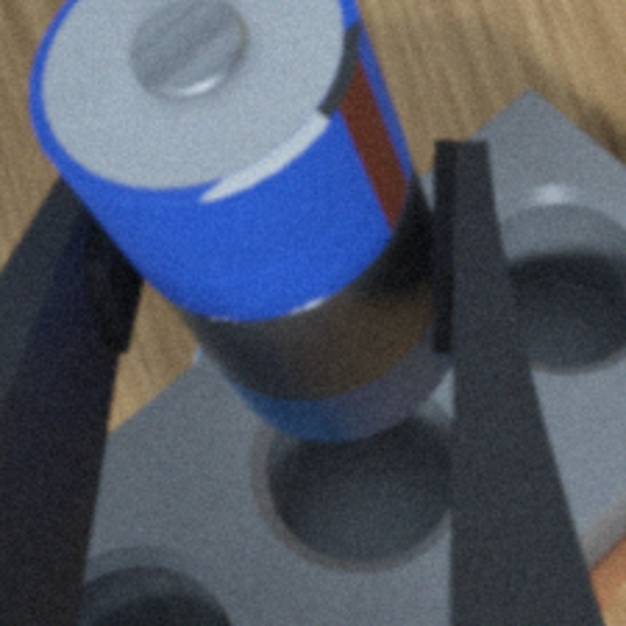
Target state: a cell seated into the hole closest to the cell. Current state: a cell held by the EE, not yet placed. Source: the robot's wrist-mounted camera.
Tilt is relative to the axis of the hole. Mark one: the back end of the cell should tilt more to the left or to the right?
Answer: right
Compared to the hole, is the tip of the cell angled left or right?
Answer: Right.
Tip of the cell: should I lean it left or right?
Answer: Left.
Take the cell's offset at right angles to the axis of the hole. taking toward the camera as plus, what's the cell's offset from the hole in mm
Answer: +1.0 mm
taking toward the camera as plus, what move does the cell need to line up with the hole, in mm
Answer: -1.0 mm
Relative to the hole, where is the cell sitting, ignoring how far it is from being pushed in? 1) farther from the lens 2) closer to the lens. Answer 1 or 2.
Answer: 2
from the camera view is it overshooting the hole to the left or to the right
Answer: to the right
